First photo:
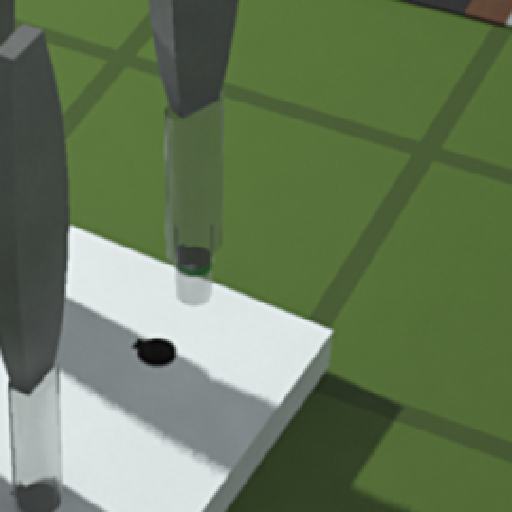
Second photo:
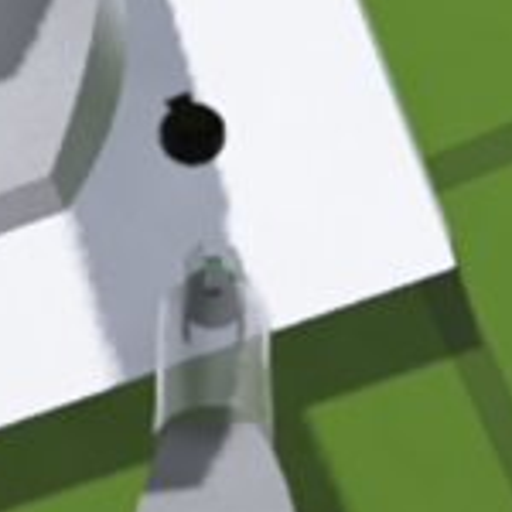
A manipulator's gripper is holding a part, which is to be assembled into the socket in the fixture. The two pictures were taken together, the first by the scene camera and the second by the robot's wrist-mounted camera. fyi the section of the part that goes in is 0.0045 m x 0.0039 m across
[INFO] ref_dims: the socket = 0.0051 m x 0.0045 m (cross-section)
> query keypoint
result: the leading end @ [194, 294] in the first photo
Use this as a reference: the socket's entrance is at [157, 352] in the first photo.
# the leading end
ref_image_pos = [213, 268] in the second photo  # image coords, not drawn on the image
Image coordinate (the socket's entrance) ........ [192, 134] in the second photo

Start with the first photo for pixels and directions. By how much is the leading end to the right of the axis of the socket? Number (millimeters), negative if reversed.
+4
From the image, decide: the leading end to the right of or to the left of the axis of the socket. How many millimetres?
4 mm right
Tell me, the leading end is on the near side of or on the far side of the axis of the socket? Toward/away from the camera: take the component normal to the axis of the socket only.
near side
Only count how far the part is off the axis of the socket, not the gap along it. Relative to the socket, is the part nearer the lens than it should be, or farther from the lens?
Nearer
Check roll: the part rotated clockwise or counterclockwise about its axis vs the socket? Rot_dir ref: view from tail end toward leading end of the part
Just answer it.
clockwise
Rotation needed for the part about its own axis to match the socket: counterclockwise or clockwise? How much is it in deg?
21° counterclockwise
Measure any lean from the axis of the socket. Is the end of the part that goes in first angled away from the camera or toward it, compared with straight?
toward
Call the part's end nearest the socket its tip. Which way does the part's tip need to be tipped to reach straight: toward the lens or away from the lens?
Away from the lens, by 2°.
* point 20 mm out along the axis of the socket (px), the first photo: [160, 221]
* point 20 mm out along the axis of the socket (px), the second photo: [192, 259]
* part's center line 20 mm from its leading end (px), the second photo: [214, 399]
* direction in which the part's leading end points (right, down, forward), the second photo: [0.01, -0.49, 0.87]
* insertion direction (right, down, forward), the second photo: [0.01, -0.52, 0.85]
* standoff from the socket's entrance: 12 mm
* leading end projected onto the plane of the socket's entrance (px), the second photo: [212, 195]
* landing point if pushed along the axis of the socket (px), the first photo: [191, 369]
